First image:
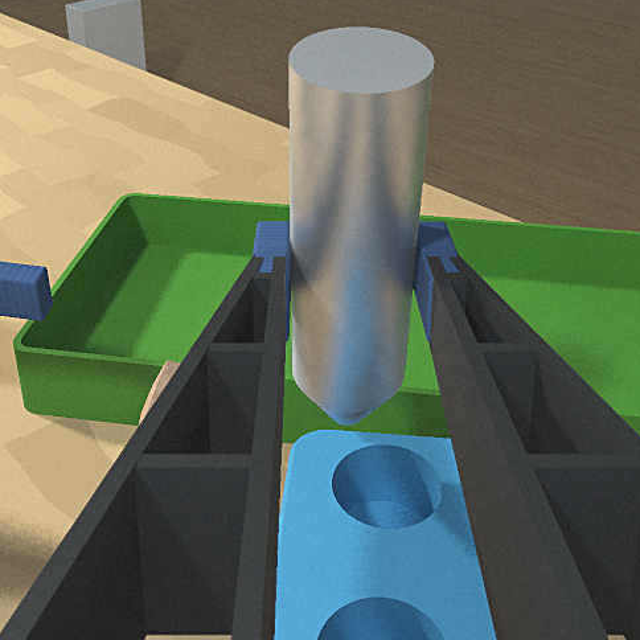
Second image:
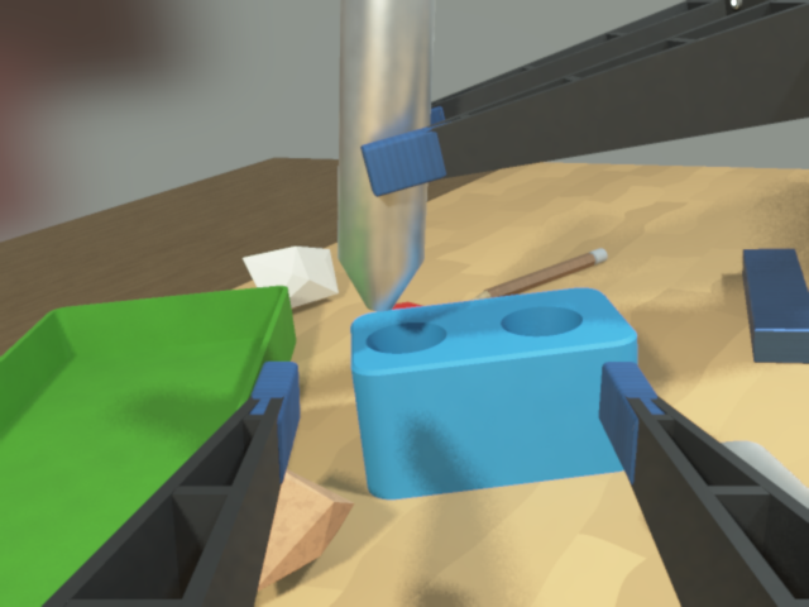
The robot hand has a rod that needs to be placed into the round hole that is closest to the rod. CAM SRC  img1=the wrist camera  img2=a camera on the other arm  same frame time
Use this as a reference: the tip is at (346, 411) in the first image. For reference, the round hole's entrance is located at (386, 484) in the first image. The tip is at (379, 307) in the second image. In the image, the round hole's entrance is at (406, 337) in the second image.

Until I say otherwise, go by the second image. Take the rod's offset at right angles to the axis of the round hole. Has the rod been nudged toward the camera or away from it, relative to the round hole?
Toward it

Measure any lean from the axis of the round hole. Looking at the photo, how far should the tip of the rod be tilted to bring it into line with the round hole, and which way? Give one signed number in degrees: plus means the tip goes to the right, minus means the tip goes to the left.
8°

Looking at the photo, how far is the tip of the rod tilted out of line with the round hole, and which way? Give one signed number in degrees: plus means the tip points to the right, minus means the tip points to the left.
-8°

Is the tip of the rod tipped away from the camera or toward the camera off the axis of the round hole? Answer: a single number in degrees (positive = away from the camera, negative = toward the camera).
-1
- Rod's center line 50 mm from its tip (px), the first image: (353, 253)
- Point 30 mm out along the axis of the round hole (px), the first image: (392, 387)
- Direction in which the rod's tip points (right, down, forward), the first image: [0.00, 0.83, 0.56]
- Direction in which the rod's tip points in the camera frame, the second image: [-0.03, 0.95, 0.32]
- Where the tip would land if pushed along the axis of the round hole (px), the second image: (385, 352)
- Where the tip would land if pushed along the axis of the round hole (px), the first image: (345, 458)
